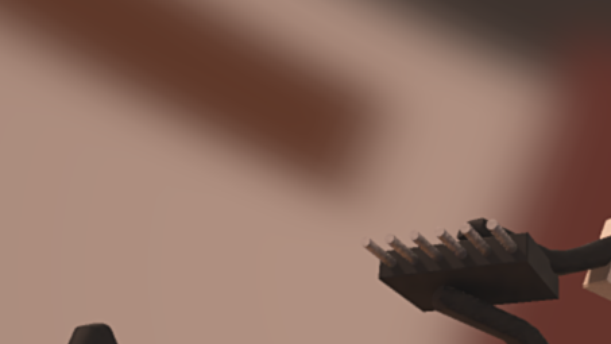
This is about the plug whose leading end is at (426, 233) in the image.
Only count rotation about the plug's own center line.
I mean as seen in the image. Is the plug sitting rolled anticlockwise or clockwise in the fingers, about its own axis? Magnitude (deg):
21° anticlockwise
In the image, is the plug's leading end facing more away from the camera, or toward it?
Toward
